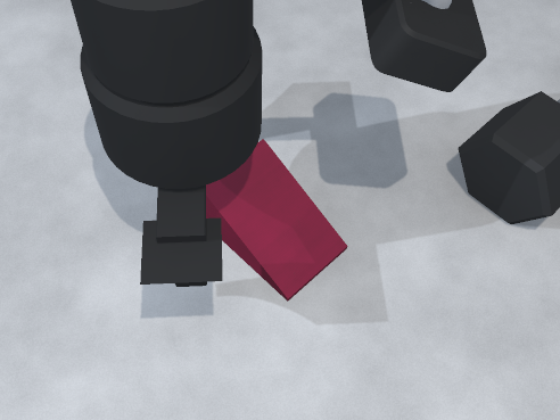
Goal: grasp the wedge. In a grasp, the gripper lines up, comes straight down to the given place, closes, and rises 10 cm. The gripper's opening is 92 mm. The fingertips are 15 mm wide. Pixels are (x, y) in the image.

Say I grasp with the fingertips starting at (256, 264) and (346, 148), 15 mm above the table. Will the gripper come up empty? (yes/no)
no
